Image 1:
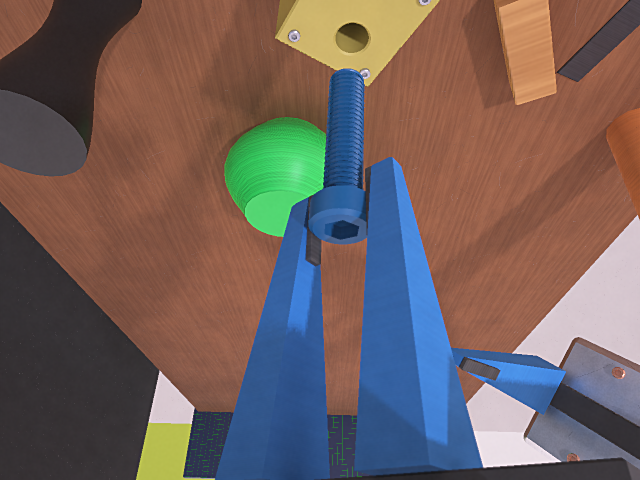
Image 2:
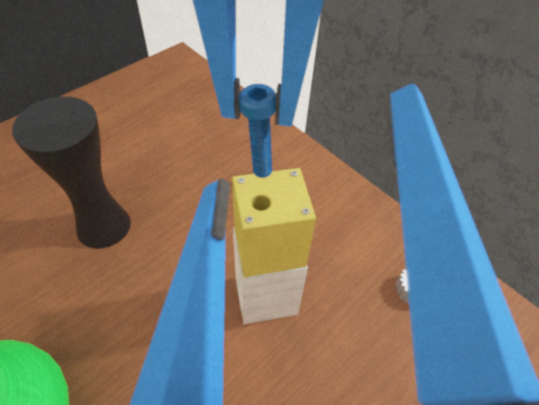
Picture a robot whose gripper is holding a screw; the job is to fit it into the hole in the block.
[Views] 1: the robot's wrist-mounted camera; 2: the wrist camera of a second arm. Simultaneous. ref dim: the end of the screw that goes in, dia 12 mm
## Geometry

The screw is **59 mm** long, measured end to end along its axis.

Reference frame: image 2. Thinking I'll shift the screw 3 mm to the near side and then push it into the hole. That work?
No. Tilt the screw's rear end 4° right, pivoting on its leading end. Then make that move, and push it straight in.
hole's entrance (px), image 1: (352, 39)
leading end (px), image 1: (346, 81)
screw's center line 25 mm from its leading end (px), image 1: (344, 137)
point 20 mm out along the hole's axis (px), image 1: (352, 73)
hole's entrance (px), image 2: (261, 202)
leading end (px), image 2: (262, 170)
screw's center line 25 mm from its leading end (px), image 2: (260, 141)
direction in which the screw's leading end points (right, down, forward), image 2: [0.02, 0.59, 0.81]
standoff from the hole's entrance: 27 mm
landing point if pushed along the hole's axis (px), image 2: (261, 198)
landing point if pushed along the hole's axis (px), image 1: (346, 33)

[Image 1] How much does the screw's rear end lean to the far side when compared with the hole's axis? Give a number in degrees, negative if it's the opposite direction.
4
